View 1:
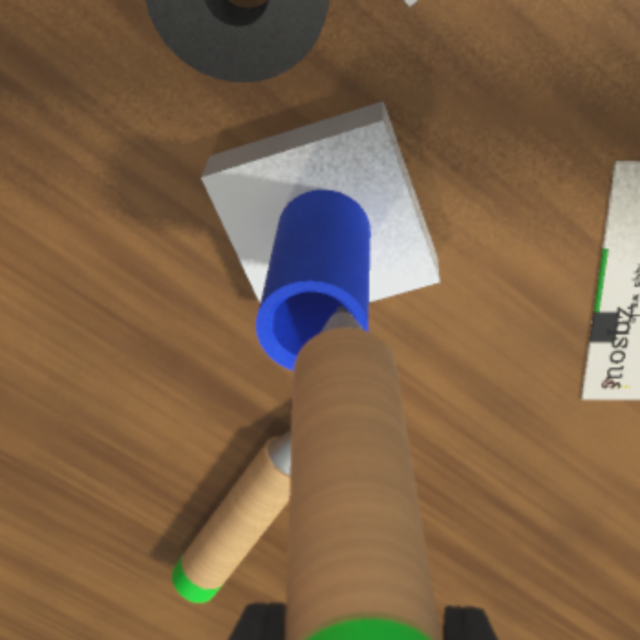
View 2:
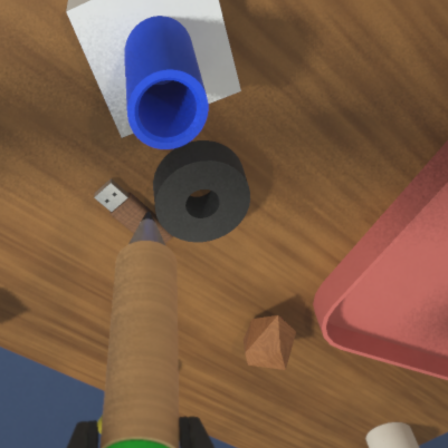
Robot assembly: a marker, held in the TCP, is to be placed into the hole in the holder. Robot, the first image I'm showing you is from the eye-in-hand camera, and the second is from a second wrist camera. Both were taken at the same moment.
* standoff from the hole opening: 25.5 mm
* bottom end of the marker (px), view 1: (341, 310)
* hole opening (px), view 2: (167, 111)
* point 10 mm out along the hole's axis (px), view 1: (309, 353)
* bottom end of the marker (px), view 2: (148, 214)
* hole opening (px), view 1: (312, 329)

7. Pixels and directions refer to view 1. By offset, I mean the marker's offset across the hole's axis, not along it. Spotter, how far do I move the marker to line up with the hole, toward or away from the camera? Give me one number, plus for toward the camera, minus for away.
-22.6 mm

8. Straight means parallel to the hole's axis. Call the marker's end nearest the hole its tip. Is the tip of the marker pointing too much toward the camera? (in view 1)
No

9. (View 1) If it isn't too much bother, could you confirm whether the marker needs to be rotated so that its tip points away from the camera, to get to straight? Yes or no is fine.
No
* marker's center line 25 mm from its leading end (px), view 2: (146, 268)
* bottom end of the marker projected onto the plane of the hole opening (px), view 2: (144, 172)
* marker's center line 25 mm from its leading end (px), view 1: (345, 378)

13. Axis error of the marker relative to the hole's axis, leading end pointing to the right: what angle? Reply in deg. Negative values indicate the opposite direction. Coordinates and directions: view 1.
-4
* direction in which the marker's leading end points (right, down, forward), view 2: [0.04, -0.79, 0.62]
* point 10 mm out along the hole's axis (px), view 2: (170, 126)
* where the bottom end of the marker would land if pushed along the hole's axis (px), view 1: (345, 249)

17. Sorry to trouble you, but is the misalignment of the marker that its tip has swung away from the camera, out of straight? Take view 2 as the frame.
No

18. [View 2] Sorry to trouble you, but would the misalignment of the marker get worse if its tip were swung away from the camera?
No
